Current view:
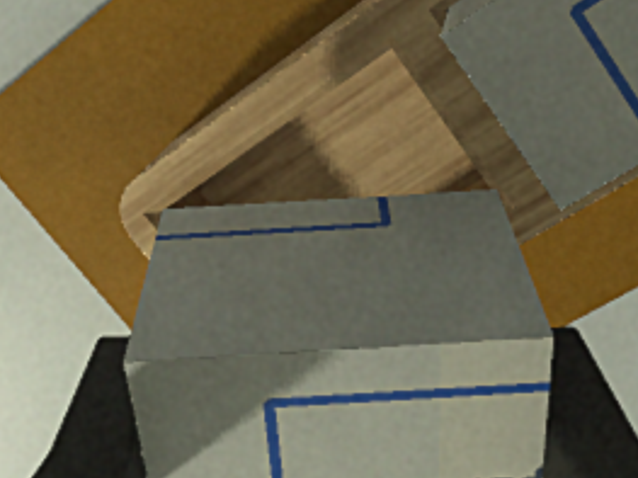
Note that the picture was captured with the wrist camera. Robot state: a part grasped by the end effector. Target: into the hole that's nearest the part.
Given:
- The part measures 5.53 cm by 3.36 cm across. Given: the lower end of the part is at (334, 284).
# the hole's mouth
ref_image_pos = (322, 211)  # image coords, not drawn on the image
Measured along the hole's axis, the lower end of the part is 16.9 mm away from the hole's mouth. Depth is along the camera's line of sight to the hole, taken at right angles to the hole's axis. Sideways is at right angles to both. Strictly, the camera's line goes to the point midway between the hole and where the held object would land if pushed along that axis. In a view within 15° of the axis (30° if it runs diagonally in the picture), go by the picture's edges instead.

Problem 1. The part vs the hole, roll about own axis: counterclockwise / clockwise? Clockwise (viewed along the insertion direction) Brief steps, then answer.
Across its leading end, its midline runs from (176, 294) to (493, 275)
Matched to the hole, that would run from (214, 364) to (467, 197)
So it's rolled about 35° clockwise
Final answer: clockwise
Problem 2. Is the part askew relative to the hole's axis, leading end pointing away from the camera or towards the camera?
towards
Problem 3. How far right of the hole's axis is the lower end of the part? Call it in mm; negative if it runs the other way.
7.1
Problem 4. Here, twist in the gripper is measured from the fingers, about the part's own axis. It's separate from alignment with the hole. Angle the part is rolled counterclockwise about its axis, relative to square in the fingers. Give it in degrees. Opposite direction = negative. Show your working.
Across its leading end, its midline runs from (176, 294) to (493, 275)
Square in the fingers, that would run from (175, 287) to (492, 281)
So it's rolled about 3° counterclockwise
Final answer: 3
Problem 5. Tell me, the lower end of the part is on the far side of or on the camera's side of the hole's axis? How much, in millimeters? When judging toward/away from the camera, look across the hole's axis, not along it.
4.6 mm to the far side
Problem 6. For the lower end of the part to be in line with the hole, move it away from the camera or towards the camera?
towards
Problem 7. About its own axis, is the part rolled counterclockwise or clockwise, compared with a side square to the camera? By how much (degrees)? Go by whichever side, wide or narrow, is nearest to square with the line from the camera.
0°
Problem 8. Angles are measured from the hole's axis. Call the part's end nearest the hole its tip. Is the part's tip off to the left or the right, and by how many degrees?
The left, 13°
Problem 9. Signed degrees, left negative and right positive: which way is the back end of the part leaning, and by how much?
+13°
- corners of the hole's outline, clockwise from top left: (156, 216), (390, 50), (499, 205), (264, 347)
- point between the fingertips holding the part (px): (339, 361)
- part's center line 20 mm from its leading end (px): (338, 353)
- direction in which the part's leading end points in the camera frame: [-0.03, -0.51, 0.86]
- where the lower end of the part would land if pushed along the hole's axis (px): (349, 245)
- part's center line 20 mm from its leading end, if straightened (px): (314, 340)
